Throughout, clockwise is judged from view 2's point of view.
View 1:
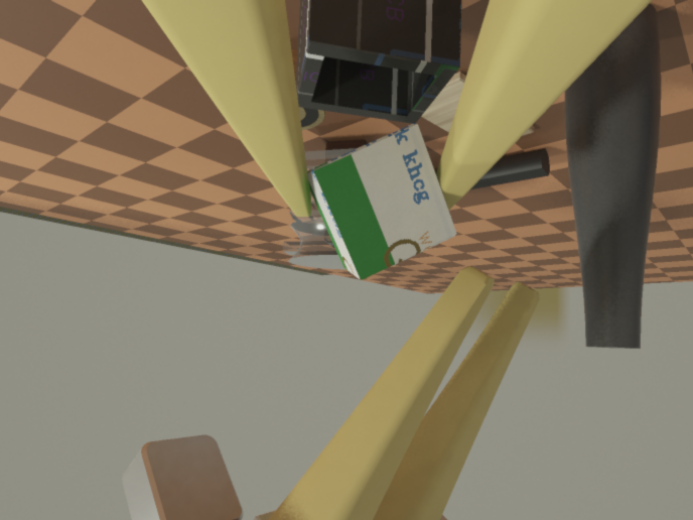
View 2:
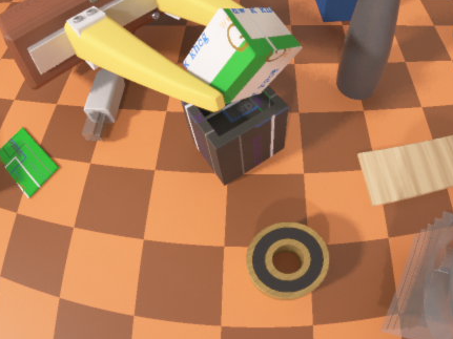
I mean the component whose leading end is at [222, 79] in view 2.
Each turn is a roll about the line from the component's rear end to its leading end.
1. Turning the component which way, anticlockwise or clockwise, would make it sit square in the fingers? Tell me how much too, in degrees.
12° anticlockwise
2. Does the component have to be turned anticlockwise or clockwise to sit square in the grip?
anticlockwise
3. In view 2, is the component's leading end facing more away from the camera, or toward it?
away
